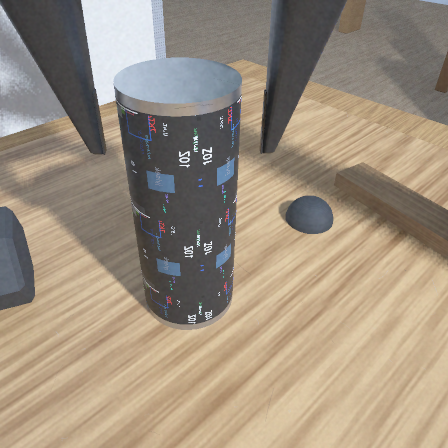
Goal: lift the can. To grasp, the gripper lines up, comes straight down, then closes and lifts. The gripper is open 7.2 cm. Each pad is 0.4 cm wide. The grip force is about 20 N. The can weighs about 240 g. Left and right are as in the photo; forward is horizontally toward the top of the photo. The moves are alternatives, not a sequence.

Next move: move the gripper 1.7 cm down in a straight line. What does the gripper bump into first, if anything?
Nothing

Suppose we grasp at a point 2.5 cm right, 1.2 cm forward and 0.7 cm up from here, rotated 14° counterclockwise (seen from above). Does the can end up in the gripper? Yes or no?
No

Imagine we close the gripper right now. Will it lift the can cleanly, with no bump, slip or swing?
Yes.

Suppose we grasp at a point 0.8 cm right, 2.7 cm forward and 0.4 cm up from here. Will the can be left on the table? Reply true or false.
true

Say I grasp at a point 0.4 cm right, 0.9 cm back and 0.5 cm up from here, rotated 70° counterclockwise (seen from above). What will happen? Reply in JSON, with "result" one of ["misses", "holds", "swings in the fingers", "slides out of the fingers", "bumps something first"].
{"result": "holds"}

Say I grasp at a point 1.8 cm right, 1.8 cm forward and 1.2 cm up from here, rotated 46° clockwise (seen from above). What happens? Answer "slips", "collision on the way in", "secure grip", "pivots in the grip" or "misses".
slips

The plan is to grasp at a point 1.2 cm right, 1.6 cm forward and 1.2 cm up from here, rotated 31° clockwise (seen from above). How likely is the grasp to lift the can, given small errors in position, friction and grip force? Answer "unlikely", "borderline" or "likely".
borderline

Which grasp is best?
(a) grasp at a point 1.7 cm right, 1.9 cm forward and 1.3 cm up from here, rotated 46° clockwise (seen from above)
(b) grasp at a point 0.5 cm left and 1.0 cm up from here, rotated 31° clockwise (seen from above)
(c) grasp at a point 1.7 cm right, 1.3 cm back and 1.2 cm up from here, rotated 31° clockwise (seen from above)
(b)

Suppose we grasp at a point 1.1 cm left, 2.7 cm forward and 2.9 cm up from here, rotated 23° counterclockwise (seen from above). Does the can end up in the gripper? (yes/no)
no
